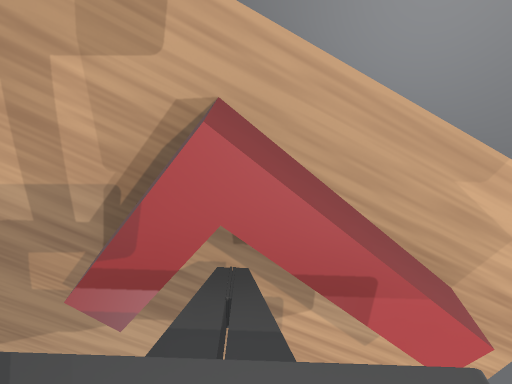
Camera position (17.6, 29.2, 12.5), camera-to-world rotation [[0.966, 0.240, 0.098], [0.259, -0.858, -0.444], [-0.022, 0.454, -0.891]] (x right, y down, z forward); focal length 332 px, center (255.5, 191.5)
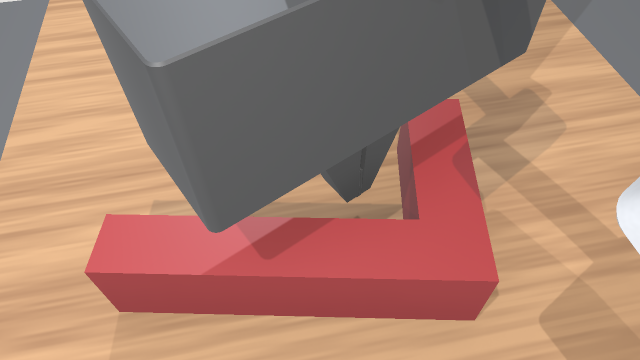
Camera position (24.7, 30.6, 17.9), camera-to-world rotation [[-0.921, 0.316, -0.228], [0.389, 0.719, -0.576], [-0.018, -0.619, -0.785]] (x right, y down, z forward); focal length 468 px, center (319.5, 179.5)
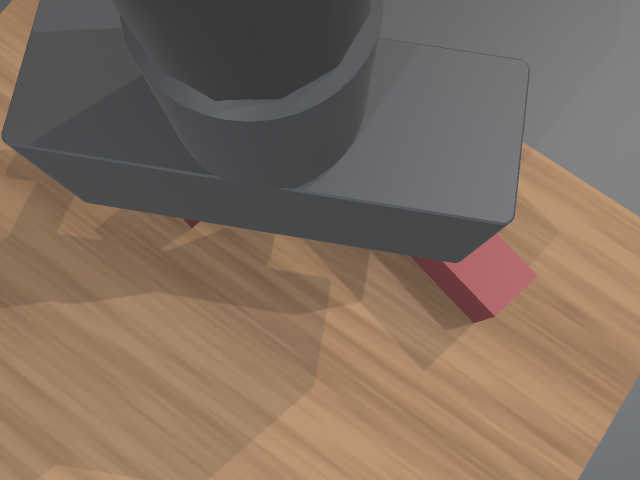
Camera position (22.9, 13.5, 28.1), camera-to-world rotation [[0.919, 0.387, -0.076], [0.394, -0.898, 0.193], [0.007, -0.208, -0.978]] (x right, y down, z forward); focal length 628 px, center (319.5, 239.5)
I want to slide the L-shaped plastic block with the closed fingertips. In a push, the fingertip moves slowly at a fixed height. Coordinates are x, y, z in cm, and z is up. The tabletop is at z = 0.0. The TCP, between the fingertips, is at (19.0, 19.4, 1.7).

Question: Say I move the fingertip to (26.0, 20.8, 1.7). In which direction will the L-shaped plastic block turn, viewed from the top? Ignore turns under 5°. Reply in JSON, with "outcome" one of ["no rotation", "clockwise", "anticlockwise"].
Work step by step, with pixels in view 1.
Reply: The push goes from (233, 281) to (402, 292).
In view 1, it goes mostly right.
The center of mass is at (278, 244).
The push's line passes below the center of mass.
Pushing right, below the center of mass, turns it counterclockwise.
Answer: {"outcome": "anticlockwise"}

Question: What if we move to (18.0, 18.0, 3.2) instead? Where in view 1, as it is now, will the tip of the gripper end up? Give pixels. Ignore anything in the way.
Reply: (197, 328)
